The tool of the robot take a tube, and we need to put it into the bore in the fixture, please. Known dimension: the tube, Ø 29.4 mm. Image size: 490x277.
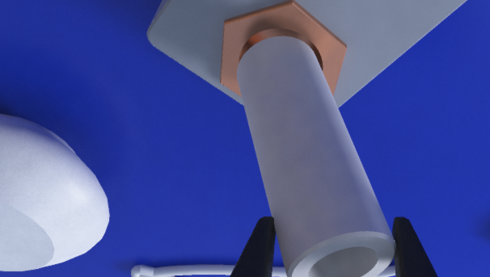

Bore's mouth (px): (281, 66)
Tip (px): (277, 72)
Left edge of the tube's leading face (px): (236, 72)
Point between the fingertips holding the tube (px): (333, 224)
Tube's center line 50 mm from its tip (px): (312, 176)
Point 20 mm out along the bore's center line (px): (276, 100)
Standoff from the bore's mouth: 6.1 mm
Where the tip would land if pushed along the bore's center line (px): (279, 62)
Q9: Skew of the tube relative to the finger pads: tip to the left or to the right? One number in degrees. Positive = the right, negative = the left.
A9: -16.1
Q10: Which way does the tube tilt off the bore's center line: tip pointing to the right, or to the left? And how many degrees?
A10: Left, 16.6°
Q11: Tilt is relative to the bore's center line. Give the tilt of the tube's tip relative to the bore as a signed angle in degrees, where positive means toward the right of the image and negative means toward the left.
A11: -16.6°
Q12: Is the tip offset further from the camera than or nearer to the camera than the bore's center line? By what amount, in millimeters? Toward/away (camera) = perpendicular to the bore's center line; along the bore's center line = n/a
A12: Nearer, 1.7 mm
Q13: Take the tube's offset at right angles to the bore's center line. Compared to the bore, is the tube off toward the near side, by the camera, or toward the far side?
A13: Toward the near side, 1.7 mm.
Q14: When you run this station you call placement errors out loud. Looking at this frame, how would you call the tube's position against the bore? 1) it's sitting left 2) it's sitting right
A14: 1
